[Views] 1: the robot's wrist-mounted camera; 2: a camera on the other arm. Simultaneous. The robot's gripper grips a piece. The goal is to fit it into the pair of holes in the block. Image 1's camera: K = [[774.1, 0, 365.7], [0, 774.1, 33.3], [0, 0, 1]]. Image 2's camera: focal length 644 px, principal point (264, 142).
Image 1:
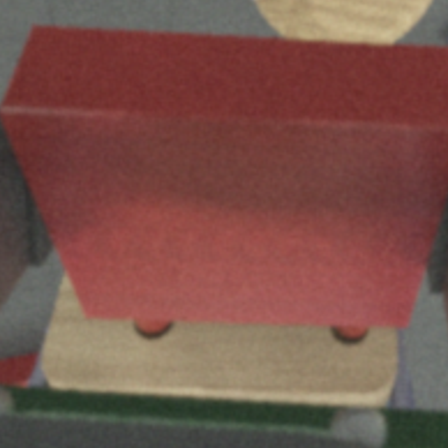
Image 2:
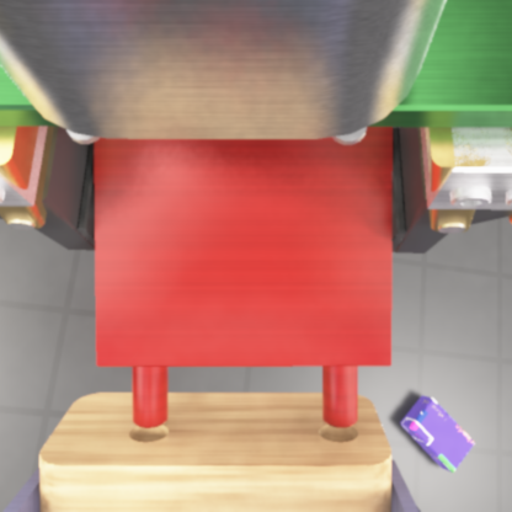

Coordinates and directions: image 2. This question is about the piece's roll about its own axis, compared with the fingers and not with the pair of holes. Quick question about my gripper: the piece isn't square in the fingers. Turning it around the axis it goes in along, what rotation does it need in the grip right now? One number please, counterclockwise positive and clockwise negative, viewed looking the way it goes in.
-2°
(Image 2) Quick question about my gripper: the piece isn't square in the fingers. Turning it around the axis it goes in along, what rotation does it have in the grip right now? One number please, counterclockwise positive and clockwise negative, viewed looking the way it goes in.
2°
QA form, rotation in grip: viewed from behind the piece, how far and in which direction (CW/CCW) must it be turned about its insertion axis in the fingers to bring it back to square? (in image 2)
2° CW
